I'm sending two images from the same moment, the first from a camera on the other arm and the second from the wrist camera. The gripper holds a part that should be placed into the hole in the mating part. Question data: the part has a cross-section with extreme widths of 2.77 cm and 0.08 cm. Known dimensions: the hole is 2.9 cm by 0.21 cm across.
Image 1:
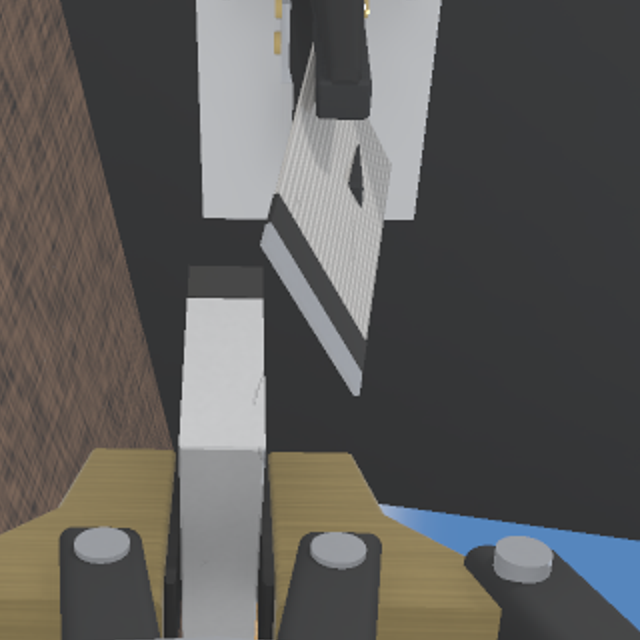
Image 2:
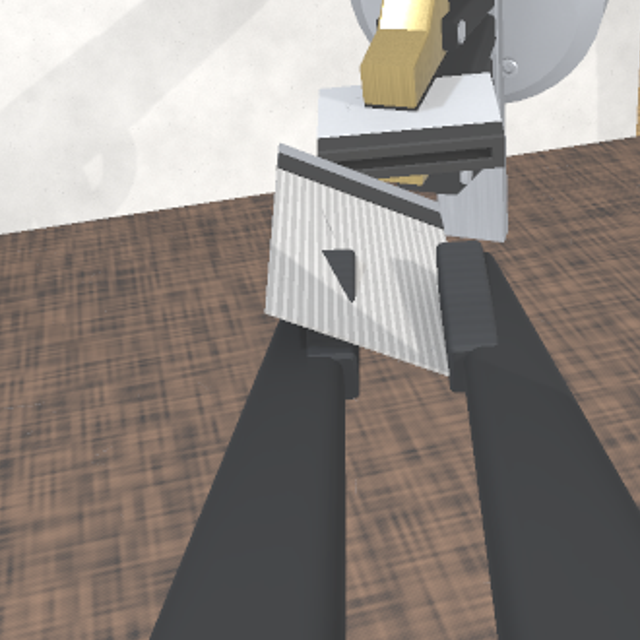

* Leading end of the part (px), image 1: [312, 324]
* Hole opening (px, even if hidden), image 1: [223, 385]
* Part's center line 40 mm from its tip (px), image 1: [347, 141]
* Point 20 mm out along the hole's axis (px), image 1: [225, 268]
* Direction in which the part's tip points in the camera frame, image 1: [-0.19, 0.70, -0.69]
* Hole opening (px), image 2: [411, 160]
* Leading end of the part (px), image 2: [359, 174]
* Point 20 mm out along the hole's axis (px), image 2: [418, 225]
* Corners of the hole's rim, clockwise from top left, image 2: [332, 163], [491, 148], [491, 158], [333, 172]
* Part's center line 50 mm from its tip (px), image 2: [374, 341]
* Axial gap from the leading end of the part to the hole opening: 2.0 cm
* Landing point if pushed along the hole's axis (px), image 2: [357, 112]
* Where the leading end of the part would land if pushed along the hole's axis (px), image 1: [320, 442]

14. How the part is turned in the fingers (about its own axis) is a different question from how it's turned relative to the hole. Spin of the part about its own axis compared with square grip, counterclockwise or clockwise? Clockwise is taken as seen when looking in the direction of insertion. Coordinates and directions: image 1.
Clockwise

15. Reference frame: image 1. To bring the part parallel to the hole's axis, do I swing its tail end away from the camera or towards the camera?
Away

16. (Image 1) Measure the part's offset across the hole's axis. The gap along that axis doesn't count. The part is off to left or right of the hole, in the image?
Right

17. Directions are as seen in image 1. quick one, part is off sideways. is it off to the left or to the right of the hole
to the right

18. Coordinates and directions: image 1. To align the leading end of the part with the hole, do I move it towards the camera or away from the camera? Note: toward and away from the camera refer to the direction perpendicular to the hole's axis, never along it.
Towards

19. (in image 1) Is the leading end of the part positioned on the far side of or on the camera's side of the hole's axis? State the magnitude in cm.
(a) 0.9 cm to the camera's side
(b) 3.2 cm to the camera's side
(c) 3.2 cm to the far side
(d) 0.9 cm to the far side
d

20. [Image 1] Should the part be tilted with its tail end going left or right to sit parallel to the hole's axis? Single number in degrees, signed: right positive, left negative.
-10

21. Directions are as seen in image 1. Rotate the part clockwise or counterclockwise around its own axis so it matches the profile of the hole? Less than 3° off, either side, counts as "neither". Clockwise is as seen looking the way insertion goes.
Counterclockwise
